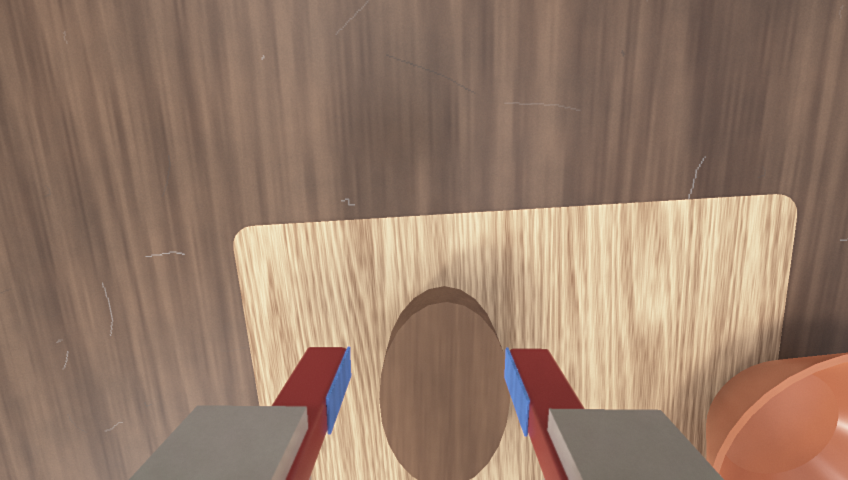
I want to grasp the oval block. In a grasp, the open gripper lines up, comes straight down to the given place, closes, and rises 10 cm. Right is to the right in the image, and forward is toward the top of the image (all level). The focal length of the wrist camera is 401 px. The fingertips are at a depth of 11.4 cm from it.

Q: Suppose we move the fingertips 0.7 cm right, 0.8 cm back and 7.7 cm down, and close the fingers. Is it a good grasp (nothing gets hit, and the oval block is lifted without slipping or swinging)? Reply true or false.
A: false

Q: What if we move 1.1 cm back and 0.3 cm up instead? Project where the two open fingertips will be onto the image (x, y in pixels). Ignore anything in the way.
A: [350, 402] and [505, 403]

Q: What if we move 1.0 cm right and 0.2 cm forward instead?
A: [384, 355] and [539, 357]

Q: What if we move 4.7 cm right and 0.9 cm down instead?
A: [508, 346] and [652, 348]

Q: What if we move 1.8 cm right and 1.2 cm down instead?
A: [414, 342] and [554, 343]

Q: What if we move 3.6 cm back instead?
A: [355, 470] and [499, 472]

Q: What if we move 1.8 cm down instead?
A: [361, 333] and [494, 334]
